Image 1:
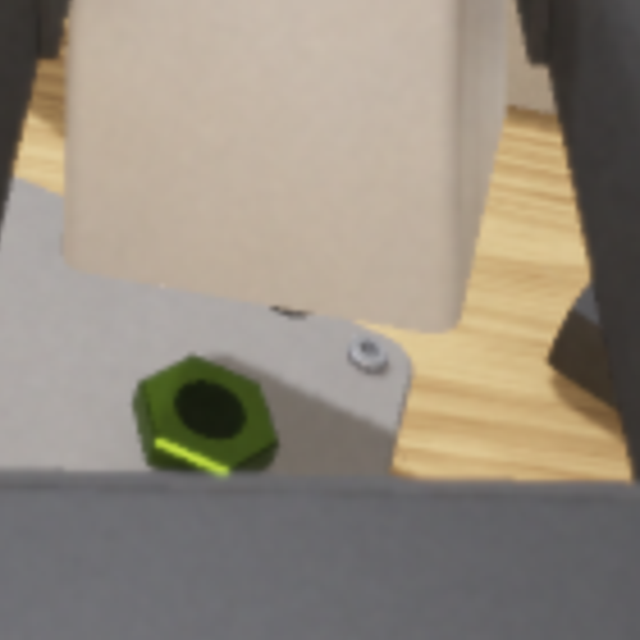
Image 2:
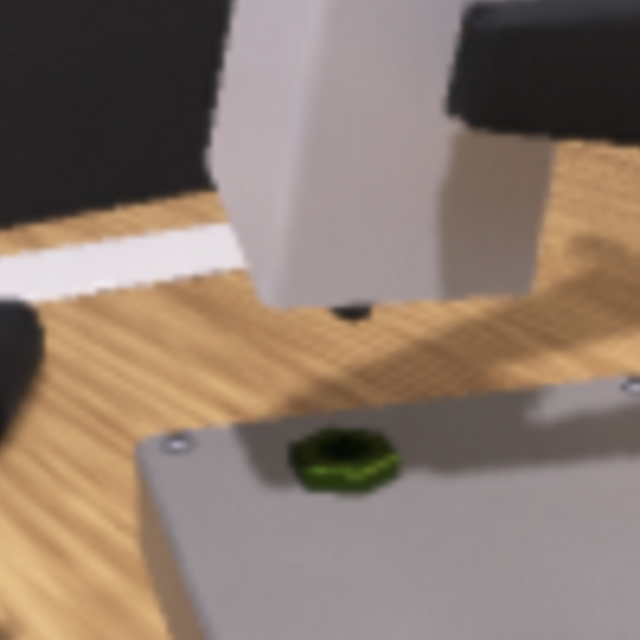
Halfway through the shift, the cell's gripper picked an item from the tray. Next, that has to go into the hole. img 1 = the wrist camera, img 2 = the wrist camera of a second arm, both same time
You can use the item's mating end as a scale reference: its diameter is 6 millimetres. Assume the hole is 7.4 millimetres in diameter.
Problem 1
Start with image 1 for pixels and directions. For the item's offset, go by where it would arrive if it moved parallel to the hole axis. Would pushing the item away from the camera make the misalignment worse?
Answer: No

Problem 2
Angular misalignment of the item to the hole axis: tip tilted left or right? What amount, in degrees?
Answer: Right, 17 degrees

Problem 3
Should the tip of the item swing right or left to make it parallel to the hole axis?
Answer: Left

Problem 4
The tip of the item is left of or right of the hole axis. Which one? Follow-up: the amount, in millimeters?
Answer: Right, 3.7 mm

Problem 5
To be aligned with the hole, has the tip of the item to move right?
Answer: No
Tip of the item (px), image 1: (296, 297)
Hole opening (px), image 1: (210, 409)
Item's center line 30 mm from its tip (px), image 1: (299, 18)
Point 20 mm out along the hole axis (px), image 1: (270, 253)
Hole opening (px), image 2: (344, 448)
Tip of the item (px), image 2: (349, 309)
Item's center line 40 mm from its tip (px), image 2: (398, 27)
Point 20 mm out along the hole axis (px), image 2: (345, 304)
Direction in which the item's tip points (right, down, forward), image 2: [-0.15, 0.82, 0.55]
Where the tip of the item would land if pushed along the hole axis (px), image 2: (348, 435)
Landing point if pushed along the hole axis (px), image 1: (240, 436)
